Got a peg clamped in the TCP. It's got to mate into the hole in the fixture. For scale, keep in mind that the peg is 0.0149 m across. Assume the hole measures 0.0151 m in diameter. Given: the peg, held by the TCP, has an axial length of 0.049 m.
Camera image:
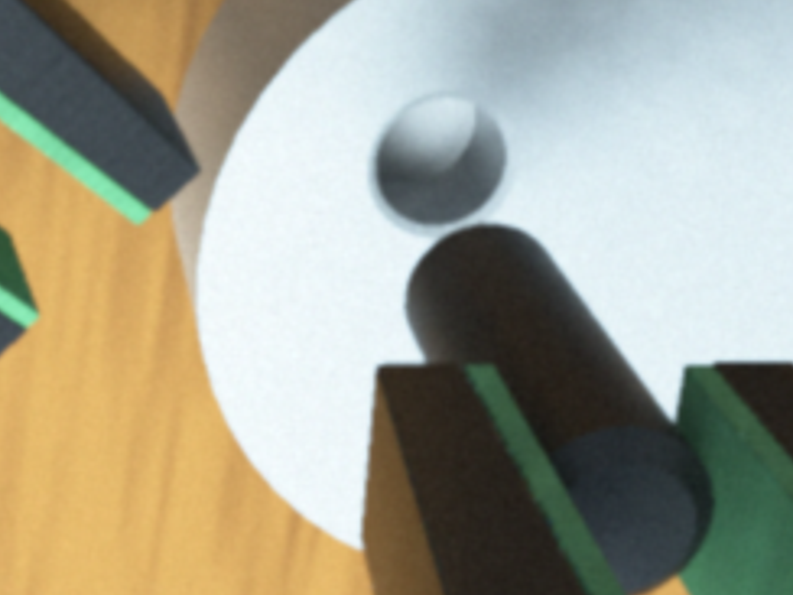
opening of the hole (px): [442, 166]
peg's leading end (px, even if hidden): [476, 289]
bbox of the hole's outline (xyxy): [376, 101, 509, 229]
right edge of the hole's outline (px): [508, 165]
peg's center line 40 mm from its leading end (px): [589, 477]
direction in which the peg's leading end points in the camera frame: [-0.02, -0.45, 0.89]
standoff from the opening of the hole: 35 mm
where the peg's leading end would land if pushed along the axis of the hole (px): [406, 174]
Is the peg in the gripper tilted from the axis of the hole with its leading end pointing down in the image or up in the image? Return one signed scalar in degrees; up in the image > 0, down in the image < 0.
0
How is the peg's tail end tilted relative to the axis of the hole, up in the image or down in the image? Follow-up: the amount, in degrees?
0°
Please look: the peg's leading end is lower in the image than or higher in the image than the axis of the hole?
lower
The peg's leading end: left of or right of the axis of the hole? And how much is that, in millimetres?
left, 4 mm
